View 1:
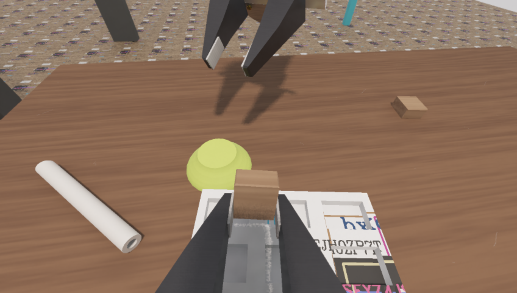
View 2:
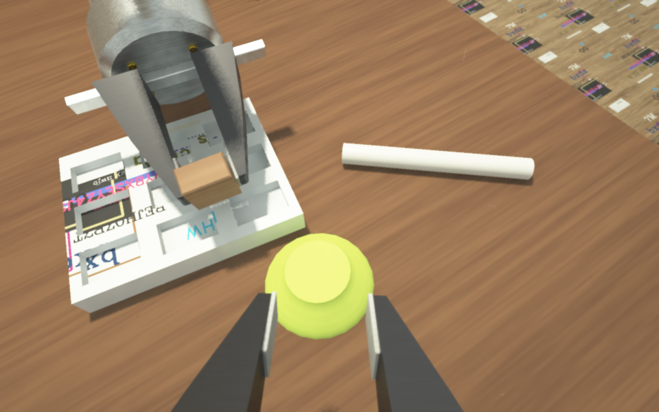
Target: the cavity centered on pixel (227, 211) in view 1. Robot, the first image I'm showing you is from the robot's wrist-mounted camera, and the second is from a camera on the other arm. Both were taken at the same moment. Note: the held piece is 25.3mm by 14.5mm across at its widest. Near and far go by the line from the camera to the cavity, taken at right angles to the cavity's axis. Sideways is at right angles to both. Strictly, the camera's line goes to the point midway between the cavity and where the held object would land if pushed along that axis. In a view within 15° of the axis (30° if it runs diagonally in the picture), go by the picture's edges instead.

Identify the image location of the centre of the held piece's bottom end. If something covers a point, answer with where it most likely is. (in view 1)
(253, 211)
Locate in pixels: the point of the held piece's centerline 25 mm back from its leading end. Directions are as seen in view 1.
(256, 182)
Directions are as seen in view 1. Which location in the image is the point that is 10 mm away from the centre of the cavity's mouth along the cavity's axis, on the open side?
(226, 205)
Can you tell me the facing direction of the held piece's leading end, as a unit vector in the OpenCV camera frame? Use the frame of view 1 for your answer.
[-0.08, 0.85, 0.52]
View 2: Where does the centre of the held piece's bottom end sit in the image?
(216, 190)
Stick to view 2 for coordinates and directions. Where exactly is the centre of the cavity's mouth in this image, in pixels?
(258, 202)
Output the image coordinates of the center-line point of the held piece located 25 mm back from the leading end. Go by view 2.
(204, 175)
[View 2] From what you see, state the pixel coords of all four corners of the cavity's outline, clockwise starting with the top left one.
(227, 198), (277, 179), (289, 206), (237, 226)
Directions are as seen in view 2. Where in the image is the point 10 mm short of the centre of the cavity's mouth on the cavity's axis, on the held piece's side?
(255, 193)
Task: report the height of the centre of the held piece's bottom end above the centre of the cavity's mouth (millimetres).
16.3 mm
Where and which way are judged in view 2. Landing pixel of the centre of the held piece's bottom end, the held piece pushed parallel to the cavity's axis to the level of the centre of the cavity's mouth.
(224, 205)
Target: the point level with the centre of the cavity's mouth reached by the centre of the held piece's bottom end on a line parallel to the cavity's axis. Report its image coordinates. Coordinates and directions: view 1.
(253, 221)
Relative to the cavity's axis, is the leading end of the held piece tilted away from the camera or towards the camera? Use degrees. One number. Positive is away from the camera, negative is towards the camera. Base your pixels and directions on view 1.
-15
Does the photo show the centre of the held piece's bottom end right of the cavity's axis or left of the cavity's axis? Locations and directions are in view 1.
Right
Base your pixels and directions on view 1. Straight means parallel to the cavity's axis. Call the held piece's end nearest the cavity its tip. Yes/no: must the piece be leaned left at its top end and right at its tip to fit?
yes
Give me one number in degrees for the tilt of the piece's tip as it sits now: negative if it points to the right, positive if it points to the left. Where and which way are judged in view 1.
+6°
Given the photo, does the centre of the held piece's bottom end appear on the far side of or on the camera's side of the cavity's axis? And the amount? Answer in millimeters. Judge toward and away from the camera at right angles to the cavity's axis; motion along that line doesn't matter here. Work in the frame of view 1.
Camera's side, 9.7 mm
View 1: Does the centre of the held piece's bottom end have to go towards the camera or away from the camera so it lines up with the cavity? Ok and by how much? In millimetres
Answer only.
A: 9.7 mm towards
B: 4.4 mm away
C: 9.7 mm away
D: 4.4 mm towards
C
